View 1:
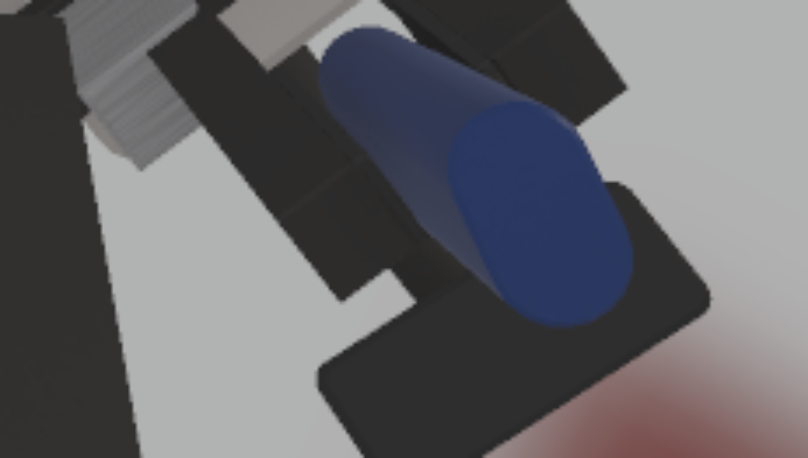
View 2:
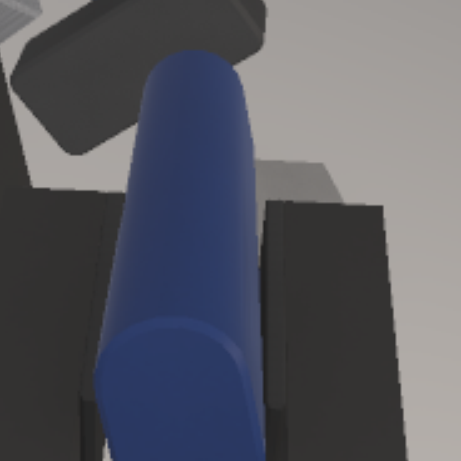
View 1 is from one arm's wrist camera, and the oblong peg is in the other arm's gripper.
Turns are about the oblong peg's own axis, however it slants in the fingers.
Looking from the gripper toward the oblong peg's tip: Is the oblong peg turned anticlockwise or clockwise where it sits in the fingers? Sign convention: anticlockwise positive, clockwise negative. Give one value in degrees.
13
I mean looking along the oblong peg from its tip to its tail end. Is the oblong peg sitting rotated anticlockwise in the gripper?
no
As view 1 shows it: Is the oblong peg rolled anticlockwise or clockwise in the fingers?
clockwise
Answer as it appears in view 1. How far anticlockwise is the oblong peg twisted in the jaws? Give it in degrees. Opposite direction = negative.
-13
